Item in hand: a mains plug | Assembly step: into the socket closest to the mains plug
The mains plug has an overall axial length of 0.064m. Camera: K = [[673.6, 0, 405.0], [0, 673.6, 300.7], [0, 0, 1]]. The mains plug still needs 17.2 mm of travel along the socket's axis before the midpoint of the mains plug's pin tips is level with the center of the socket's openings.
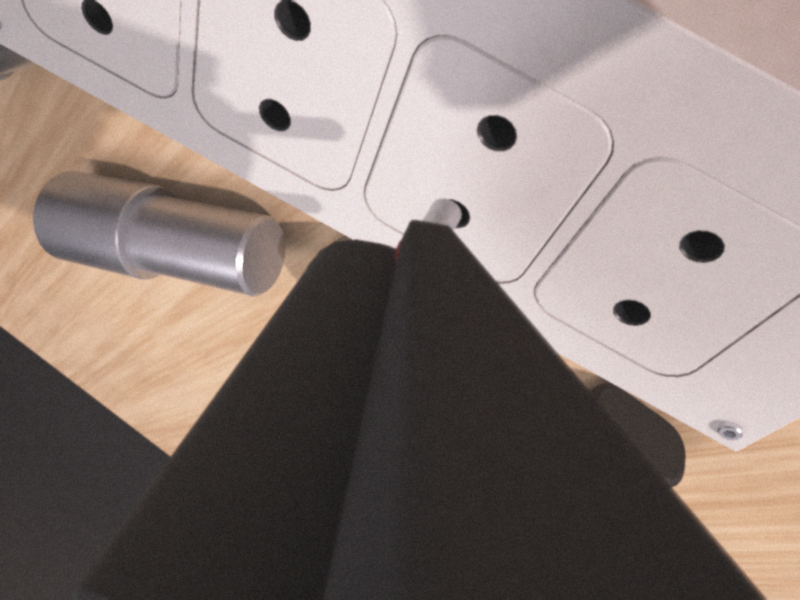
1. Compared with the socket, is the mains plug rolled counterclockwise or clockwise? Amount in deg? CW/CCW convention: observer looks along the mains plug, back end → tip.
0°

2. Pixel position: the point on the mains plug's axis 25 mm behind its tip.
(353, 375)

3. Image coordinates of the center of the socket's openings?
(473, 176)

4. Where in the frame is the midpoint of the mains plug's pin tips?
(425, 249)

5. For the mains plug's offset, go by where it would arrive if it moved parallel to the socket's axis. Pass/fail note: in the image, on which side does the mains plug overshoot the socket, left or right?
Left

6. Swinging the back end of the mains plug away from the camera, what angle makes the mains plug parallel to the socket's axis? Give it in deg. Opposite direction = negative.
0

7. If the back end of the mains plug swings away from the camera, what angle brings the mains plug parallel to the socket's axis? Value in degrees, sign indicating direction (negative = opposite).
0

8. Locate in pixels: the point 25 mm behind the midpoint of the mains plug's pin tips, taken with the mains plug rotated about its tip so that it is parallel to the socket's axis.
(353, 375)

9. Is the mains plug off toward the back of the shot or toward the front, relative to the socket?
Toward the back

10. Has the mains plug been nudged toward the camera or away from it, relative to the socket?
Away from it
